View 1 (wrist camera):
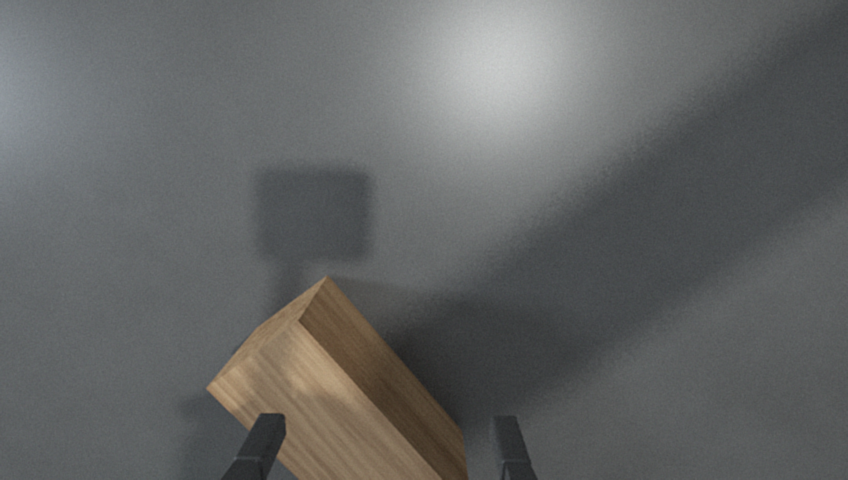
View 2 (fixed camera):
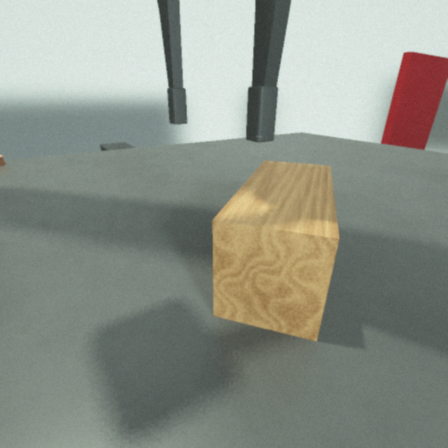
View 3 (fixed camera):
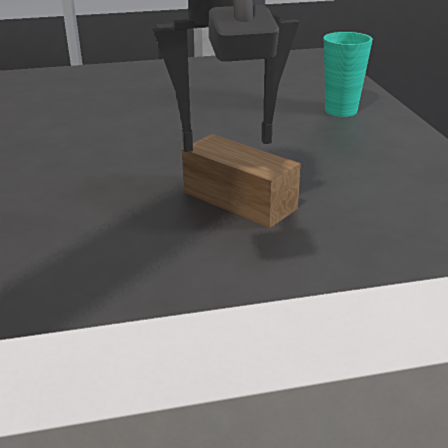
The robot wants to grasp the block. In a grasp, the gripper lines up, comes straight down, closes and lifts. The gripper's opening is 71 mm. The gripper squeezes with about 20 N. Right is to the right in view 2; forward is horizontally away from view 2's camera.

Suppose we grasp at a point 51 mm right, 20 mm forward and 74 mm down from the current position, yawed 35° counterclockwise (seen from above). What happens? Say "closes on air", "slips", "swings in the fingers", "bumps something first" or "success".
success
